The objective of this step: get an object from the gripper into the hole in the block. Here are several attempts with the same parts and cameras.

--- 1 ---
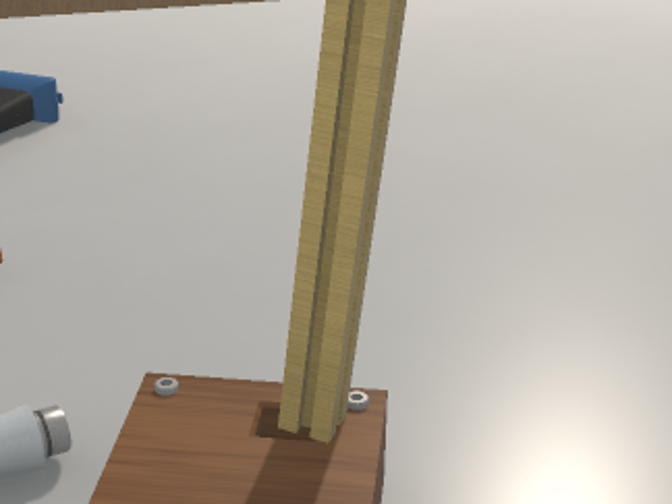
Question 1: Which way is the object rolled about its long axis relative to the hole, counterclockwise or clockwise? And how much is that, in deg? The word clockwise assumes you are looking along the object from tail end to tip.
clockwise, 13°
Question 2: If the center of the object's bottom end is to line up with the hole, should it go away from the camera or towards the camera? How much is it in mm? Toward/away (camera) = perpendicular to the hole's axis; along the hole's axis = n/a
away, 1.2 mm
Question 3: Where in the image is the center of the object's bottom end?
(312, 421)

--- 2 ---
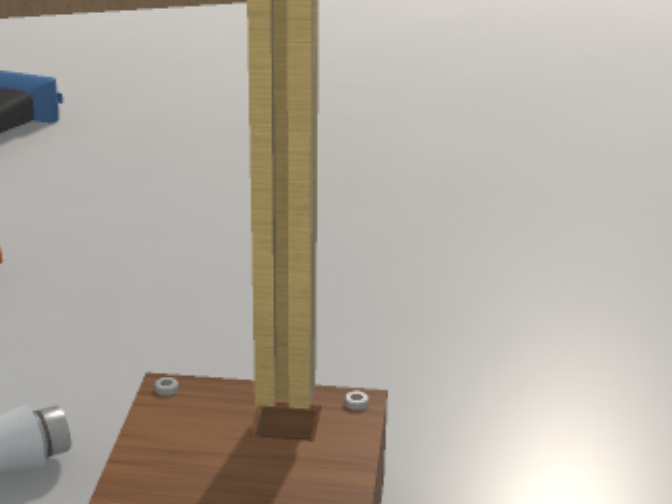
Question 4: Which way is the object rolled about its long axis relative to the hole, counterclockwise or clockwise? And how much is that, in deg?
0°
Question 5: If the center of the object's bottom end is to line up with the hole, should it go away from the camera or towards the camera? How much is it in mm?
0.0 mm
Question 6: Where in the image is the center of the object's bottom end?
(285, 392)

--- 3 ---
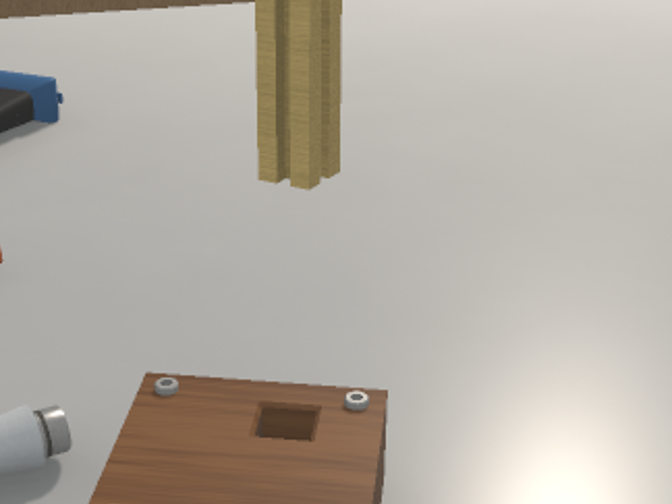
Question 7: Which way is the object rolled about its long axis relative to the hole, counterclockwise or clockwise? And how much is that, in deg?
clockwise, 24°
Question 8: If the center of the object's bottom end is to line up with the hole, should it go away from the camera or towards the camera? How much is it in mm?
away, 0.4 mm
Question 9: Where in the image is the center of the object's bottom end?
(299, 175)

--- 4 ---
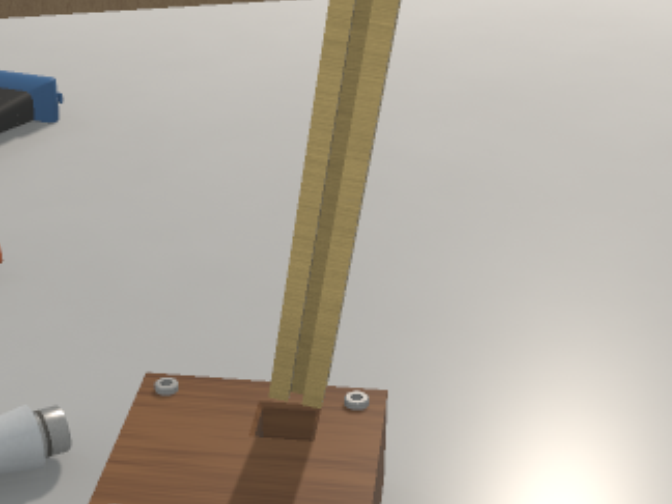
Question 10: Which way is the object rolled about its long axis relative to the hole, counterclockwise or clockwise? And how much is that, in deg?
clockwise, 2°
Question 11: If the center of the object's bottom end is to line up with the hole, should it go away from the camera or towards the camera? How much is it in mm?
towards, 2.7 mm
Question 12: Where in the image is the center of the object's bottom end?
(299, 385)

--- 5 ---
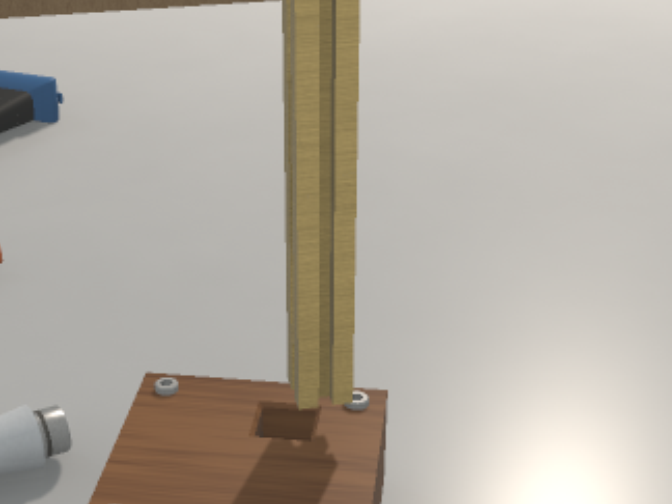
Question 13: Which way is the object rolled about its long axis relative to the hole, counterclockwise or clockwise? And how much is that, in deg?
counterclockwise, 19°
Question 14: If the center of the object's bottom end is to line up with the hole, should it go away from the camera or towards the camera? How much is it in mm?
away, 0.9 mm
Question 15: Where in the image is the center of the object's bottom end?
(319, 390)

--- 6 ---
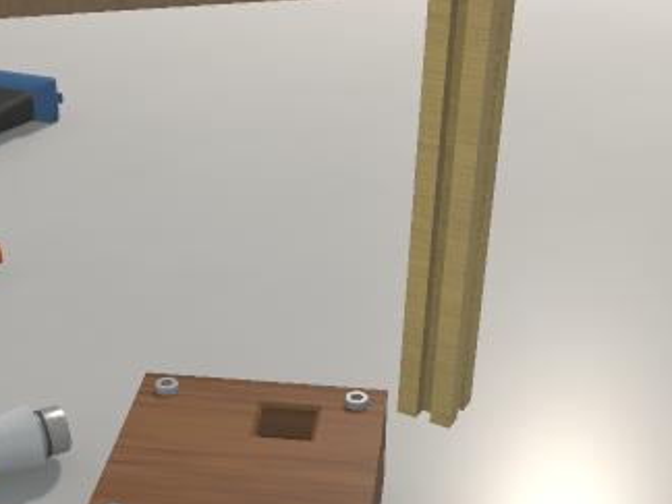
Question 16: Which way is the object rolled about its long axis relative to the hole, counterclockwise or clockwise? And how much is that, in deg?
clockwise, 21°
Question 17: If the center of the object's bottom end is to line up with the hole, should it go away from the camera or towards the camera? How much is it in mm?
away, 3.8 mm
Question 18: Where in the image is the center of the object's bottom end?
(433, 406)

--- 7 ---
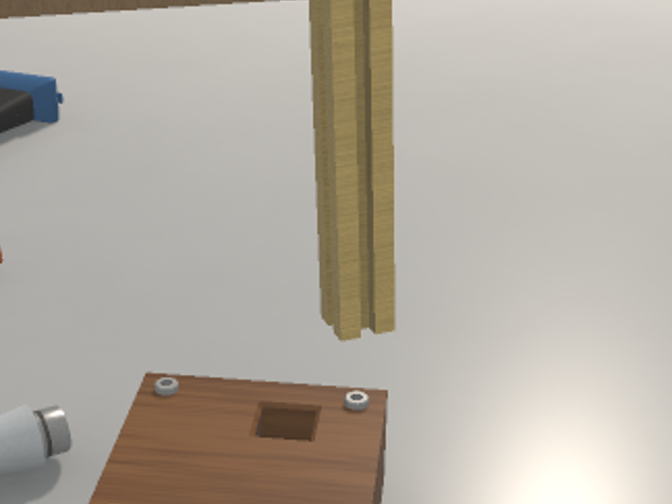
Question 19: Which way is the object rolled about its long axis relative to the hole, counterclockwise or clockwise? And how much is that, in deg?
counterclockwise, 27°
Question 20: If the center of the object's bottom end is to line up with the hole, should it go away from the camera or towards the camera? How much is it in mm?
away, 3.1 mm
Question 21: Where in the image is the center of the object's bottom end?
(357, 323)

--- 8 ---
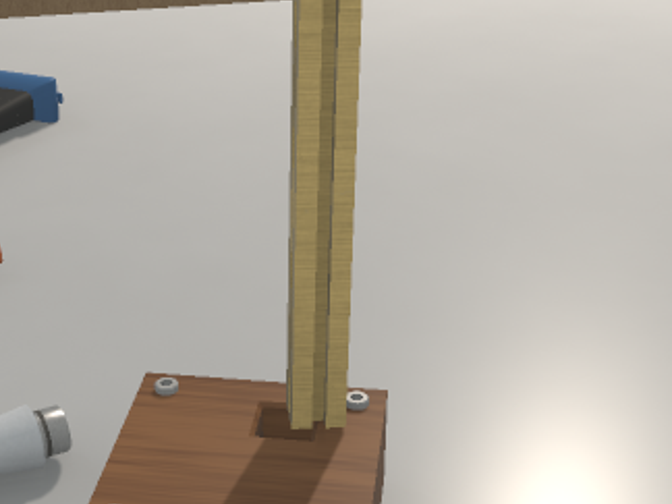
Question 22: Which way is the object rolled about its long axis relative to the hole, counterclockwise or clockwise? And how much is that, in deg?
counterclockwise, 14°
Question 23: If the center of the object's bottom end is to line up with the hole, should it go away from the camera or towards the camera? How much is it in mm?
towards, 1.1 mm
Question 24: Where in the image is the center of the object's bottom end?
(315, 414)
